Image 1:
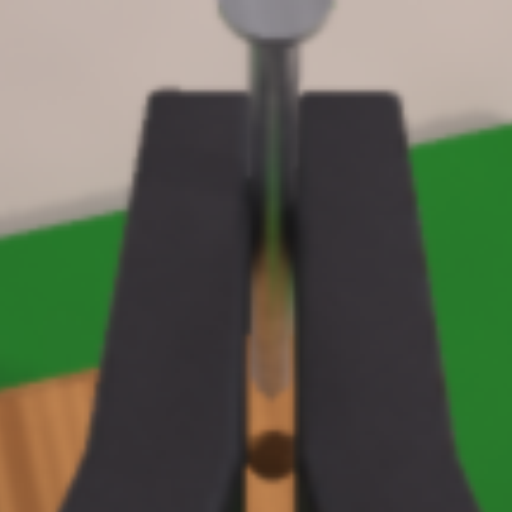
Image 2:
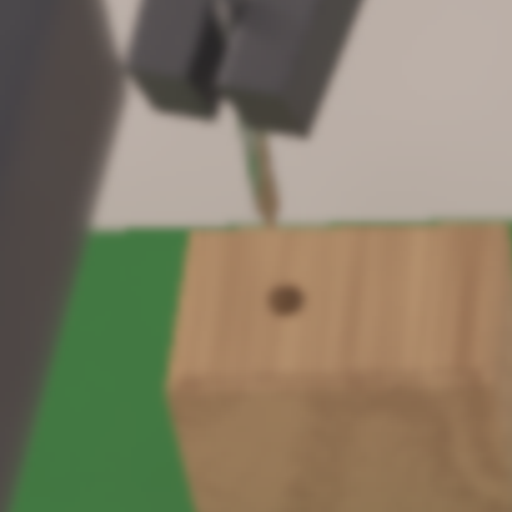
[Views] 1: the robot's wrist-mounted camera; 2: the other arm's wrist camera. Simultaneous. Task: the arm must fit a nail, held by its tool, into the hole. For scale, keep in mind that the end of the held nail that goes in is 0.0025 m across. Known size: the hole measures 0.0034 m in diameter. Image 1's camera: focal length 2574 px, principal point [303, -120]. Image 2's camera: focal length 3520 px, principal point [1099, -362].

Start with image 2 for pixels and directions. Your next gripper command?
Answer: It's lined up and straight, so guide it straight in.
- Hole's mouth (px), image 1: [271, 454]
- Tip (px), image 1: [271, 397]
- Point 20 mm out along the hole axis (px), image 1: [272, 342]
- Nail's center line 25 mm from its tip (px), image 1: [273, 234]
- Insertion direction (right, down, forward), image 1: [-0.01, 0.52, 0.85]
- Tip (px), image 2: [272, 228]
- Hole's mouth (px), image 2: [286, 299]
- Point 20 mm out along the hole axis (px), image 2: [258, 165]
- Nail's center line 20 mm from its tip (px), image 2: [243, 87]
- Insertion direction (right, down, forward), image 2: [-0.04, 0.72, 0.70]
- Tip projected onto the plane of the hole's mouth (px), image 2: [287, 299]
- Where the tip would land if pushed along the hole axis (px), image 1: [270, 454]

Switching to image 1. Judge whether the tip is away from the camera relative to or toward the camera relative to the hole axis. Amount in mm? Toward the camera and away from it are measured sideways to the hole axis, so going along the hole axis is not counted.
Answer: 0 mm

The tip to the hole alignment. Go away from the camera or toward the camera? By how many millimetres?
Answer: 0 mm
